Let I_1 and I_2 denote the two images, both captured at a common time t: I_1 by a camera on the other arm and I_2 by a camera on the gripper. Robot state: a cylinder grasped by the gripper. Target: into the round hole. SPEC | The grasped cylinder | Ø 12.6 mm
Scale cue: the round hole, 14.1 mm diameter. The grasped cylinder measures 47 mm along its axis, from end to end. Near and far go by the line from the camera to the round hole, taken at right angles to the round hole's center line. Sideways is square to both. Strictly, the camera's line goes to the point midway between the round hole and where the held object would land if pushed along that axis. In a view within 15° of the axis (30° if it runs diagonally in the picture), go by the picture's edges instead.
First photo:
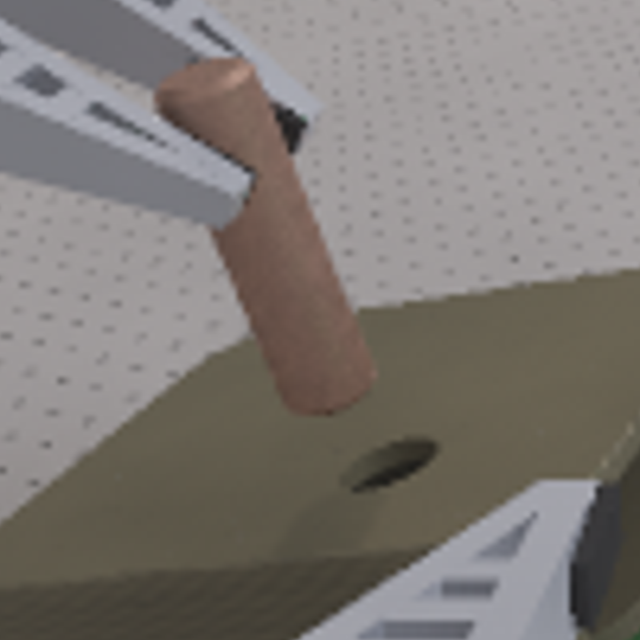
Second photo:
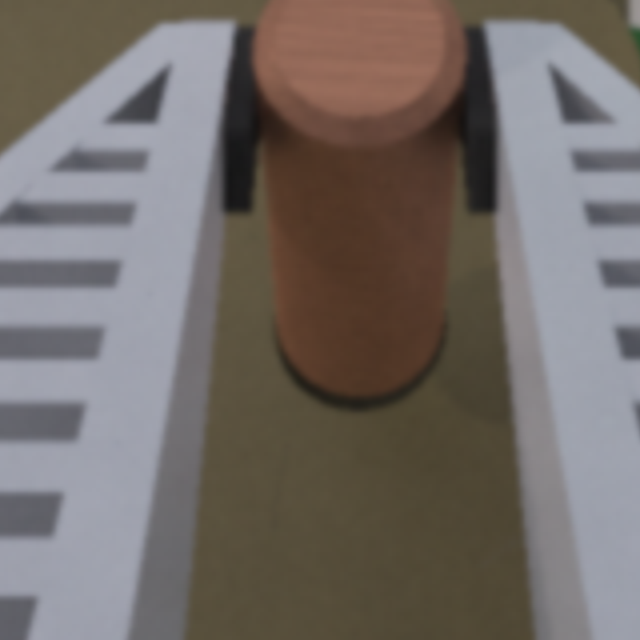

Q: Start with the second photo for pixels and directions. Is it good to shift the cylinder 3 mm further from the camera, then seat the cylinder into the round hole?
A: Not yet. Swing the cylinder's back end 6.5° to the left, pivoting on its tip. Then make that move, and guide it straight in.
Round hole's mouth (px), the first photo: [388, 464]
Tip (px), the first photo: [333, 396]
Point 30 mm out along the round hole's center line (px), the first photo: [309, 264]
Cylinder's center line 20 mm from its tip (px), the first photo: [280, 266]
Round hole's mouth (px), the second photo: [360, 323]
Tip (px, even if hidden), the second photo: [360, 320]
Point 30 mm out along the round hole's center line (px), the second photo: [317, 198]
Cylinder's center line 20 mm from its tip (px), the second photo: [360, 217]
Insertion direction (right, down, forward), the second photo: [0.10, 0.50, 0.86]
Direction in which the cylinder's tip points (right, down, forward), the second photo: [0.00, 0.55, 0.83]
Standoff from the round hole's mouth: 12 mm
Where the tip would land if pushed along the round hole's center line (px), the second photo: [374, 362]
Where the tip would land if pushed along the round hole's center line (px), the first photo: [364, 471]

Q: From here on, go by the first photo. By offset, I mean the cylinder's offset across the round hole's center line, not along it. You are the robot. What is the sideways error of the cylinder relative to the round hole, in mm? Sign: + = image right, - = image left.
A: -3 mm

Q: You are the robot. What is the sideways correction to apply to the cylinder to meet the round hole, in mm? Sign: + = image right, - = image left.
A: +3 mm

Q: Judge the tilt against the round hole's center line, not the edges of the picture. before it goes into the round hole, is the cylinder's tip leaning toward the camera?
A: no

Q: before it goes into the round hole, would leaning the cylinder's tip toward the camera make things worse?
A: no
